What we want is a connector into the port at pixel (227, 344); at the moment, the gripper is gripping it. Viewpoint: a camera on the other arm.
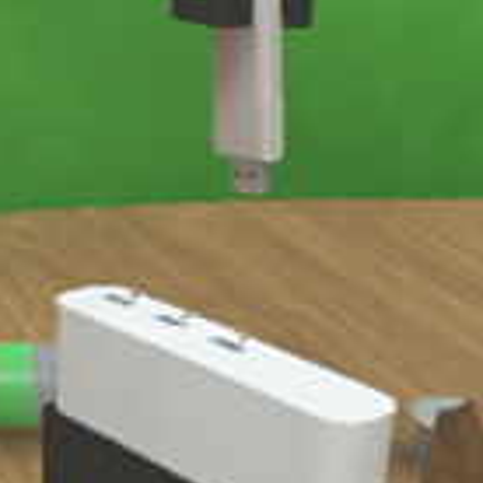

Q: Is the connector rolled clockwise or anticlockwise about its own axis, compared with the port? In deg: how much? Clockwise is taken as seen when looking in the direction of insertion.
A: Can't tell exactly from this view: somewhere between 24° clockwise and 12° anticlockwise. A closer look or another angle would help.
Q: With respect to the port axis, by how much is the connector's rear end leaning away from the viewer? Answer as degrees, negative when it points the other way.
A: 1
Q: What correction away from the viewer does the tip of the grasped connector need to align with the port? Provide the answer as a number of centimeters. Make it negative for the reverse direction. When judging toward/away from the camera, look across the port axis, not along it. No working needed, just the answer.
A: 0.55
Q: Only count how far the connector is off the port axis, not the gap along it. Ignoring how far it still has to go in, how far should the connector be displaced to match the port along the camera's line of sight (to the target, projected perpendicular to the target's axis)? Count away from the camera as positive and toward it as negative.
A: +5.5 mm
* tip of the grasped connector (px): x=249, y=191
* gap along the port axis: 3.30 cm
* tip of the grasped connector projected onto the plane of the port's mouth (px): x=237, y=355
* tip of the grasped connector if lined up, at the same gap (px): x=237, y=184
